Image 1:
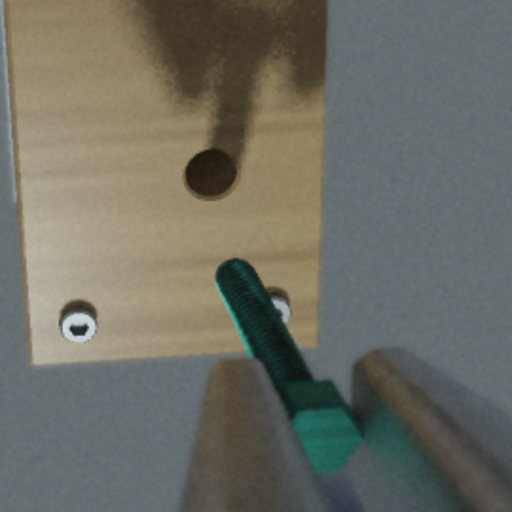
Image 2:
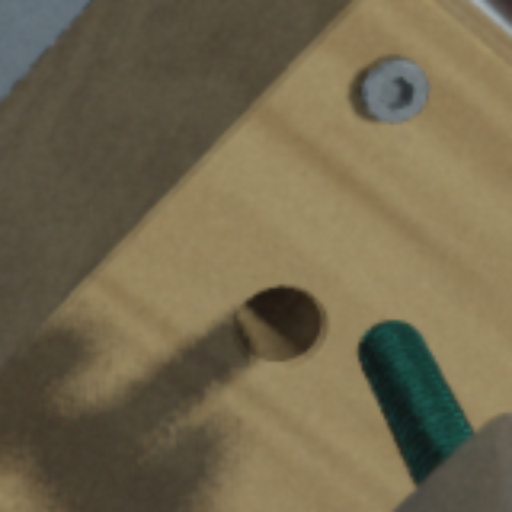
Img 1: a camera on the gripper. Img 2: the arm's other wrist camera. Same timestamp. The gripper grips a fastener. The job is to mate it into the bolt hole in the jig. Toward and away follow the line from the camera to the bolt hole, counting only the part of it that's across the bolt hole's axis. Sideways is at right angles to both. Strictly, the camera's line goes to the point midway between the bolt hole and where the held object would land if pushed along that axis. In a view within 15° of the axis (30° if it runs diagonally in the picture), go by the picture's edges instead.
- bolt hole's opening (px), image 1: (211, 174)
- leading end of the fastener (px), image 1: (234, 275)
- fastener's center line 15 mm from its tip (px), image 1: (287, 380)
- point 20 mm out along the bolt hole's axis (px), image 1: (273, 282)
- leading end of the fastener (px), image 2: (390, 348)
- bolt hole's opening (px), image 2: (280, 327)
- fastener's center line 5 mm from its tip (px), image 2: (416, 401)
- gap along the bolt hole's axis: 9 mm
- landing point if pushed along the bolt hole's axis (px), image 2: (348, 264)
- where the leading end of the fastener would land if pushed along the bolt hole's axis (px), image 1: (209, 226)

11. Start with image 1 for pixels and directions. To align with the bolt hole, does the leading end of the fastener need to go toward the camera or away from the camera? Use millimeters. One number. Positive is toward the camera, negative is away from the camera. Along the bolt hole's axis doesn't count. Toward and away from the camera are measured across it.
5

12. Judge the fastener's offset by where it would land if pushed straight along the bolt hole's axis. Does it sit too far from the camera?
Yes.

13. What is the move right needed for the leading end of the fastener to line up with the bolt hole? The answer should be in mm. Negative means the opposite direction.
3

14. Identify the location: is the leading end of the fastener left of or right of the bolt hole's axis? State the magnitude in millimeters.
3 mm left

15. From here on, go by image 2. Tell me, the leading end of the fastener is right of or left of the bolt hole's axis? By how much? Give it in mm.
6 mm right

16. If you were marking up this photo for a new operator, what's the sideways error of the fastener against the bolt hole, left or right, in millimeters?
Right, 6 mm
